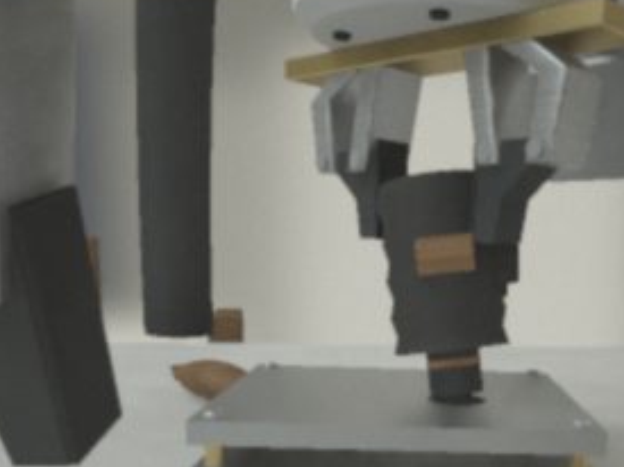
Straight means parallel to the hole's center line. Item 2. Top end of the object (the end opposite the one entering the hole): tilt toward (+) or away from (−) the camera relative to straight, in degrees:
-7°
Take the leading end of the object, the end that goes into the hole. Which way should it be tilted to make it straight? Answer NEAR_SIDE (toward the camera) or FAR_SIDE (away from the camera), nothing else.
FAR_SIDE
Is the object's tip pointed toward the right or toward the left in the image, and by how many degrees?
Toward the right, 8°
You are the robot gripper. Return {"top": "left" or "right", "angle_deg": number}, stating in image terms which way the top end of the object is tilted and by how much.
{"top": "left", "angle_deg": 8}
